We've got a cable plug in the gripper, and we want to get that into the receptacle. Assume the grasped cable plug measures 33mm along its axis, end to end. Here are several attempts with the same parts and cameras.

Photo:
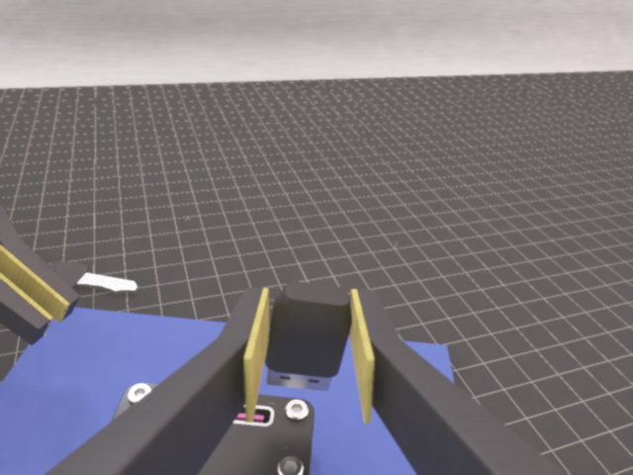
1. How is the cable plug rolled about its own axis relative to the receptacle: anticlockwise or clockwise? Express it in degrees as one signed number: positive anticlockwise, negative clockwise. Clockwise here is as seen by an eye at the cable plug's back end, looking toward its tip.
+4
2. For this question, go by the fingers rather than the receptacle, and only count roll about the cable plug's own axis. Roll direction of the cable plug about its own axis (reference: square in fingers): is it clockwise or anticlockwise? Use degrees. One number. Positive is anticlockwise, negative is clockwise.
0
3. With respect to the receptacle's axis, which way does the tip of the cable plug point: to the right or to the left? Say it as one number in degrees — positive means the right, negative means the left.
-5
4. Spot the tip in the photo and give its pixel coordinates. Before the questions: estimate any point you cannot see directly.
(297, 382)
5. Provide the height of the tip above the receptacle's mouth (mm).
15.3 mm

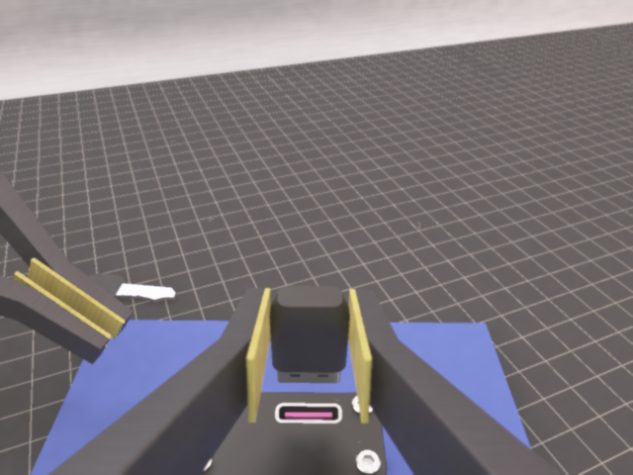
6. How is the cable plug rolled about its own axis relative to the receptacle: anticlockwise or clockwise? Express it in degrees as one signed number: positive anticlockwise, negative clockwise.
0
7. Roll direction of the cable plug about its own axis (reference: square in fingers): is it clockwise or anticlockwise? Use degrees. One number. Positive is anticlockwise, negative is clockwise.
0
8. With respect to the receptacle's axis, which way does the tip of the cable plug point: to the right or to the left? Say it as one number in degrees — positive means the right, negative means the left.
0
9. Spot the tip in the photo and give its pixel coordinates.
(309, 377)
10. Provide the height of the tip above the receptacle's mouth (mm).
17.8 mm

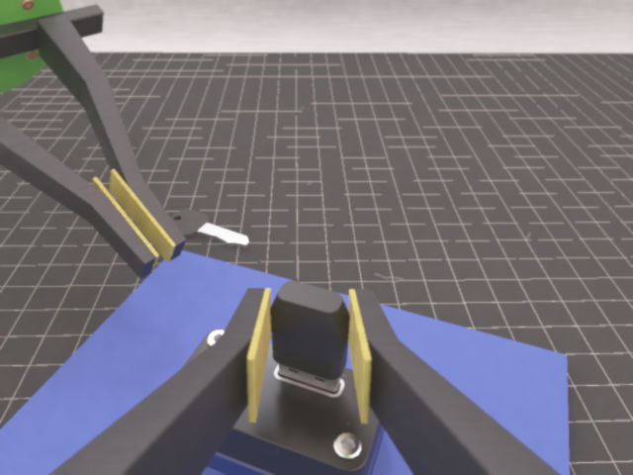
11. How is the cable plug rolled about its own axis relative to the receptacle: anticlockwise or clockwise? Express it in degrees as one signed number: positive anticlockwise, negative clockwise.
0
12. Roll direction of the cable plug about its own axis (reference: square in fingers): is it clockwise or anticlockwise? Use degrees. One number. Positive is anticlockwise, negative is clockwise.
-21
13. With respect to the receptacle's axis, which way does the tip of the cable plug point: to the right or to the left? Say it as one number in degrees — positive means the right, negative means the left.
0
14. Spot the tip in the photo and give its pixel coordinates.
(309, 377)
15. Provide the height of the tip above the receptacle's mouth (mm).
0.2 mm

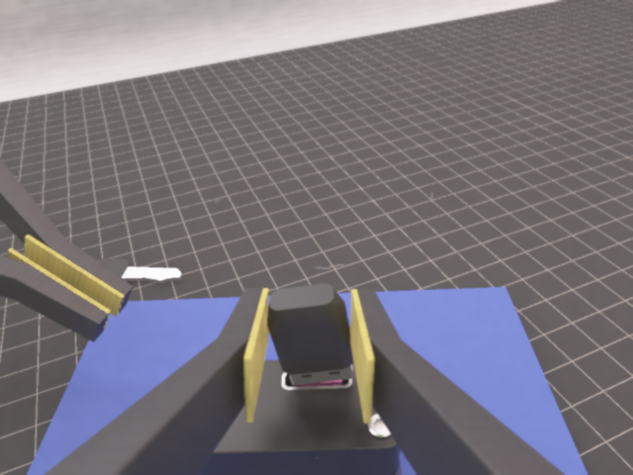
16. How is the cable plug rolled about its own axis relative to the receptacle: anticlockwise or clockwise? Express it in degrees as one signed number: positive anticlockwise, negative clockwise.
0
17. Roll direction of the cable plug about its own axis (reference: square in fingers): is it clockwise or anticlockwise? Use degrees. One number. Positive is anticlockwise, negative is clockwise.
0
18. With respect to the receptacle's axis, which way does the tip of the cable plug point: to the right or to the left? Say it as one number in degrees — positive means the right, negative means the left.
+7
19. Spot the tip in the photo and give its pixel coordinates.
(322, 376)
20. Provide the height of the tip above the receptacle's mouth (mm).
2.1 mm

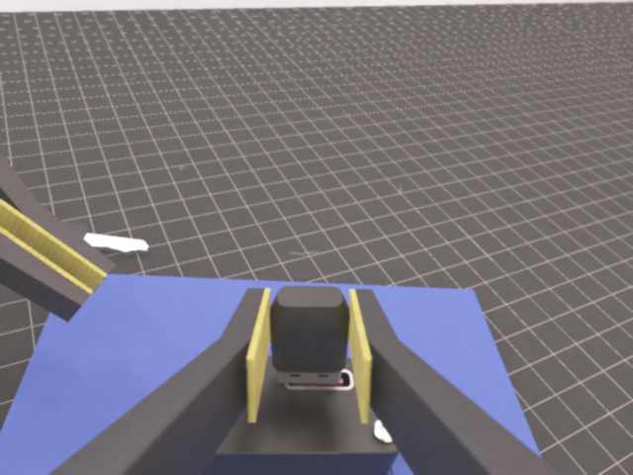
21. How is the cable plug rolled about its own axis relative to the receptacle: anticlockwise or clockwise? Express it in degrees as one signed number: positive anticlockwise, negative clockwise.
-4
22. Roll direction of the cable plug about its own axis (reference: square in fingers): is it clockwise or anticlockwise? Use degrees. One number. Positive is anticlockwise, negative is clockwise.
0
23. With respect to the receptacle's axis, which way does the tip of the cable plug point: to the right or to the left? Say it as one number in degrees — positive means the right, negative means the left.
+8
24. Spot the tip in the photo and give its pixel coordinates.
(309, 377)
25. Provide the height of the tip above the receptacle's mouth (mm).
1.3 mm

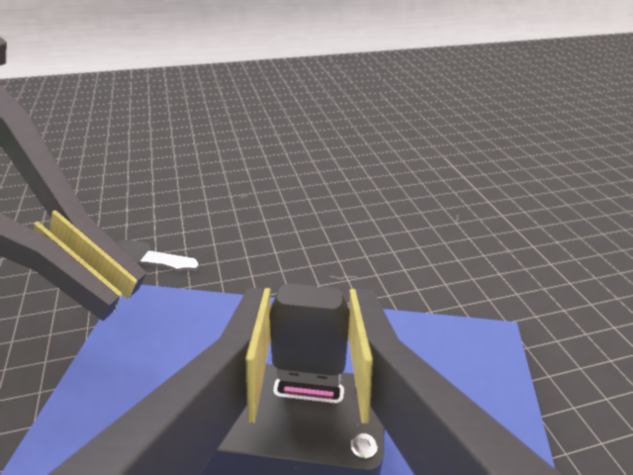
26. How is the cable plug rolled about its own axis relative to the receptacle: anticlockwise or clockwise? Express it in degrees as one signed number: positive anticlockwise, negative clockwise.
0
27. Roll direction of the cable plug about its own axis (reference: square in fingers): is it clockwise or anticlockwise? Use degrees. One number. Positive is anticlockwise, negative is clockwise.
-7
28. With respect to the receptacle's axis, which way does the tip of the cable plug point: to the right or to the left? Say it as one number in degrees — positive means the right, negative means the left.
0
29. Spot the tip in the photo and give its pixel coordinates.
(309, 377)
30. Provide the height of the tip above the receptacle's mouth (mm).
5.5 mm

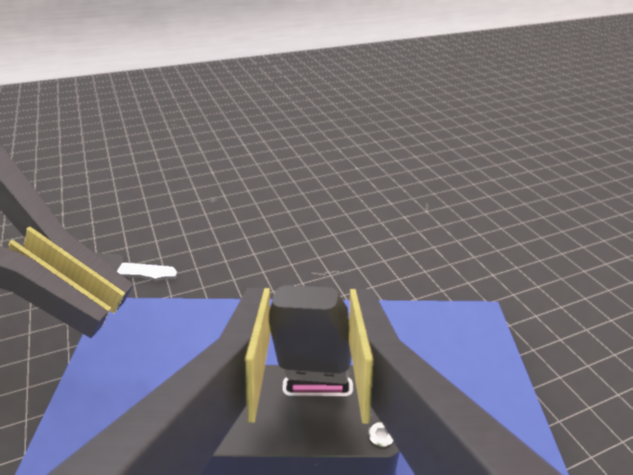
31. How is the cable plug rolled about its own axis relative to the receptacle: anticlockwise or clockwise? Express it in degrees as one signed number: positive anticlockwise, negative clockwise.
-9
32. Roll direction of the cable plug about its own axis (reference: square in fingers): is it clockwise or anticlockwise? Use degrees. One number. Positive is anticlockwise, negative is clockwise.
-9
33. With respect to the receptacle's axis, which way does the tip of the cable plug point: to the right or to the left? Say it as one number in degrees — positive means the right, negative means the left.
+6
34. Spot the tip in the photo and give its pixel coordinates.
(317, 375)
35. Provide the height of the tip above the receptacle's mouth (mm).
4.8 mm

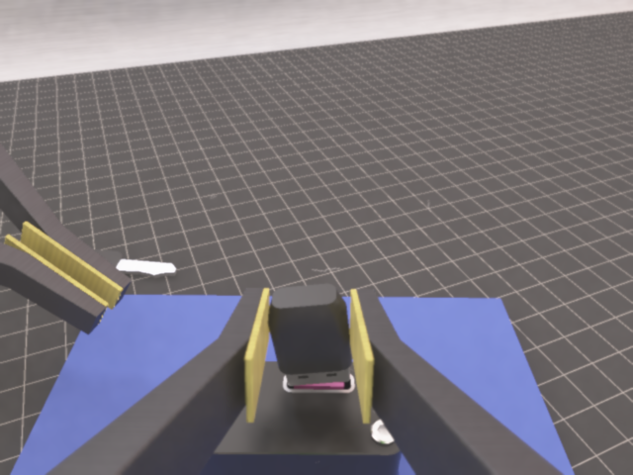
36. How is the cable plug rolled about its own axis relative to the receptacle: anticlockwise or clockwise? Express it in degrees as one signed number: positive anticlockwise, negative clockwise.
0
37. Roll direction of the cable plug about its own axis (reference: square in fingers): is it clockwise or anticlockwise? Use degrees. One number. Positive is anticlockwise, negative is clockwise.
0
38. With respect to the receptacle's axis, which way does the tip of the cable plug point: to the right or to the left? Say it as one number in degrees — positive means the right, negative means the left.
+8
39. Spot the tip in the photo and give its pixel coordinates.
(318, 378)
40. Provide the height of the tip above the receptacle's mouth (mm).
2.1 mm
